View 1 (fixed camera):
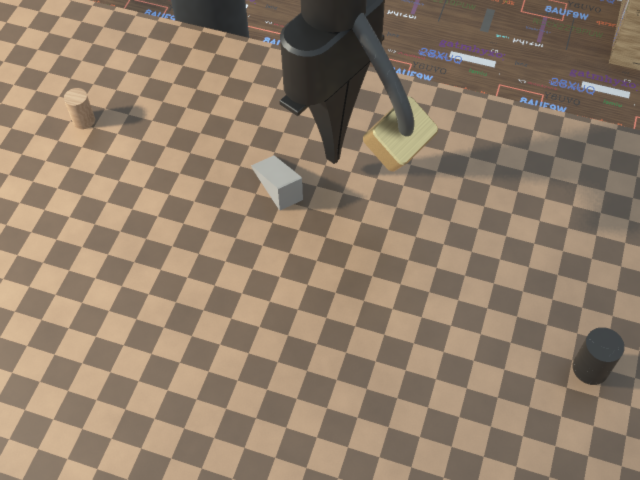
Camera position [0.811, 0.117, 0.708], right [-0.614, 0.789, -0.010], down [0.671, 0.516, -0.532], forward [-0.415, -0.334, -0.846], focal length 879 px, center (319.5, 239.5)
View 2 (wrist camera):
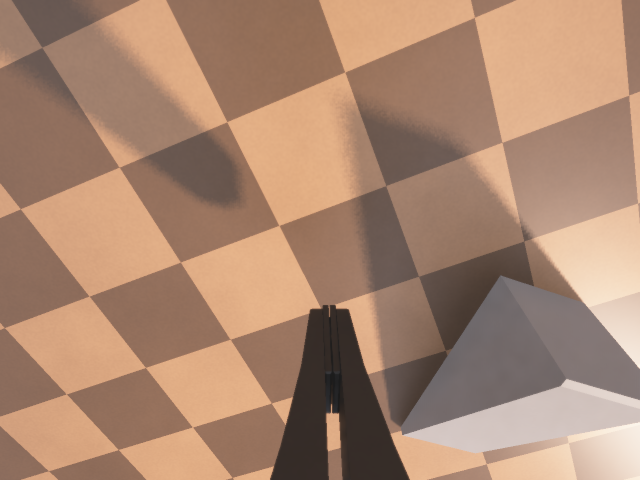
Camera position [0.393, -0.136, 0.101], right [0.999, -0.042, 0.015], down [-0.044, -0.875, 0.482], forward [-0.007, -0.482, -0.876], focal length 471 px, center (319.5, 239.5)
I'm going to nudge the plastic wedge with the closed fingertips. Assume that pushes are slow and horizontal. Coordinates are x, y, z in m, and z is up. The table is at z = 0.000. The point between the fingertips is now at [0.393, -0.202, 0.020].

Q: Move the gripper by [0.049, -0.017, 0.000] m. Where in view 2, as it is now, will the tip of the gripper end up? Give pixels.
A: [537, 371]

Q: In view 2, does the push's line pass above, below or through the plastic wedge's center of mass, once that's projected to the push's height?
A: Above it

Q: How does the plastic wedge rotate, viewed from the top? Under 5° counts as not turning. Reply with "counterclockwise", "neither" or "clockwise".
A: clockwise

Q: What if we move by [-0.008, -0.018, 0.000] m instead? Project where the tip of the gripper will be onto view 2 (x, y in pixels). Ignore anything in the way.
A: [298, 386]

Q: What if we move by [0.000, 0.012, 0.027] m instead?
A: [331, 374]

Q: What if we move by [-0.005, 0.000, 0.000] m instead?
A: [305, 325]
